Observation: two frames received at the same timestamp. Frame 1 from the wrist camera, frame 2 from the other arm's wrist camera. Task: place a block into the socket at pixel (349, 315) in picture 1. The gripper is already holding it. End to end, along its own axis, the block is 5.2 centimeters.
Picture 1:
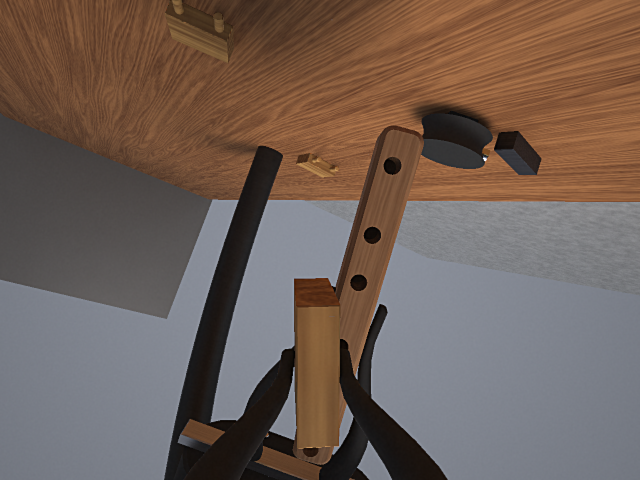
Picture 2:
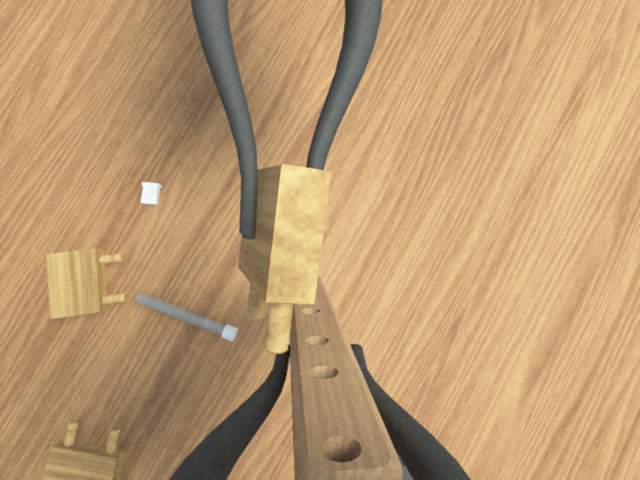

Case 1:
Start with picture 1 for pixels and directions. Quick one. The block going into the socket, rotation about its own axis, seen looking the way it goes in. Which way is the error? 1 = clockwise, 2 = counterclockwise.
2
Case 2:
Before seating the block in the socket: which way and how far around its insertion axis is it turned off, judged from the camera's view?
counterclockwise 15°
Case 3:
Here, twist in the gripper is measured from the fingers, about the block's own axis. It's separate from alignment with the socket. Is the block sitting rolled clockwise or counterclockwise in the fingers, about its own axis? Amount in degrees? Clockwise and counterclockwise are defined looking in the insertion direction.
0 deg
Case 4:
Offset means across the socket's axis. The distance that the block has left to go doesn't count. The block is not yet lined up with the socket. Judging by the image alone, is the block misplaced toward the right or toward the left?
Toward the left
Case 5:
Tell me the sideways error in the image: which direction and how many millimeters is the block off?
Left, 18 mm
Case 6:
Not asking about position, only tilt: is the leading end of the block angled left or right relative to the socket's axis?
left
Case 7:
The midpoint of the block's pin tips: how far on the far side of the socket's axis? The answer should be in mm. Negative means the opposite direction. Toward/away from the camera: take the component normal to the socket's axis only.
5
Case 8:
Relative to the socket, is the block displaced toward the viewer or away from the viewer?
Away from the viewer
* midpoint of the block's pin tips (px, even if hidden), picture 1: (308, 321)
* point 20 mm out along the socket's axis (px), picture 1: (350, 331)
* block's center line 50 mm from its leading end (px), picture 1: (317, 375)
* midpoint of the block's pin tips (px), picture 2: (264, 332)
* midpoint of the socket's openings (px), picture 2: (313, 324)
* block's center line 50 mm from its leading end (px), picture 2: (282, 177)
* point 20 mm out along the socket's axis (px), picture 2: (313, 267)
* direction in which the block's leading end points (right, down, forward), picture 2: [-0.13, 0.99, 0.09]
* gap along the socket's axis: 1 mm
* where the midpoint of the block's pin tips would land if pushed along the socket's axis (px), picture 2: (264, 333)
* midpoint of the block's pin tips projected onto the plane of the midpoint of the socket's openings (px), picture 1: (308, 321)
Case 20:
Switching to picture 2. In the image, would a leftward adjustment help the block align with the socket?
No
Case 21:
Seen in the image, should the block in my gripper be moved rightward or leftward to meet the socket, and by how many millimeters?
Rightward, 16 mm
